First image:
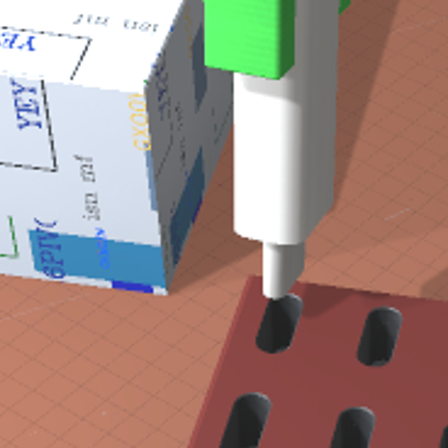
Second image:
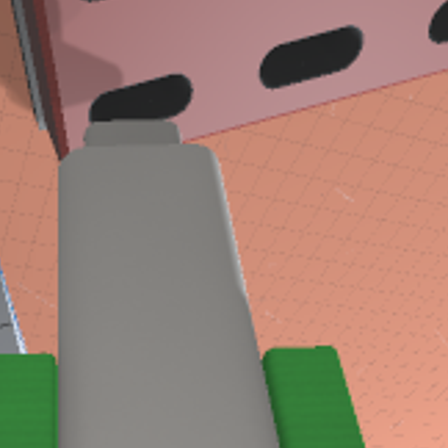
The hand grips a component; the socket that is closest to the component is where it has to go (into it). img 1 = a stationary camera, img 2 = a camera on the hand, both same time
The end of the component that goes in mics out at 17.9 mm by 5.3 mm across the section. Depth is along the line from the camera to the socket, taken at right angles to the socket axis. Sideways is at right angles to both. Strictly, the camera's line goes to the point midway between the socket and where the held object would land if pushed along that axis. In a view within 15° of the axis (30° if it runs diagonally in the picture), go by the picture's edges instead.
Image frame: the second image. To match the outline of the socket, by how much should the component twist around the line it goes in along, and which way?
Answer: Anticlockwise, 7°.

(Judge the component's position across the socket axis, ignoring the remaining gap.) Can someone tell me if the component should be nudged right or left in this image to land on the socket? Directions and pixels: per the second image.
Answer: It should be nudged right.

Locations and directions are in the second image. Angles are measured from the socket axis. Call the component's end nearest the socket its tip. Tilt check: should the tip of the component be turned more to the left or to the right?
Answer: left

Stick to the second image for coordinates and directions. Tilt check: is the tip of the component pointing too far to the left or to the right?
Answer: right

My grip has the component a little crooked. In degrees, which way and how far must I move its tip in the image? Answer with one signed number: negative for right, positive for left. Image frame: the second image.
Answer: 11°
